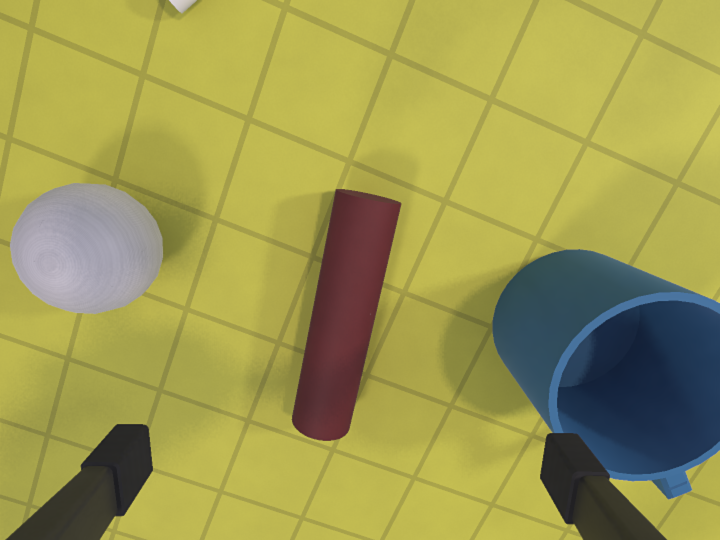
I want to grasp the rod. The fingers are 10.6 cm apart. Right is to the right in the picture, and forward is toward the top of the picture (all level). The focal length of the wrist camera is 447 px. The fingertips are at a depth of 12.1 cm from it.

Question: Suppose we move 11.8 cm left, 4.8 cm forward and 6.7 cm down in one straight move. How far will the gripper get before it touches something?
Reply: All the way
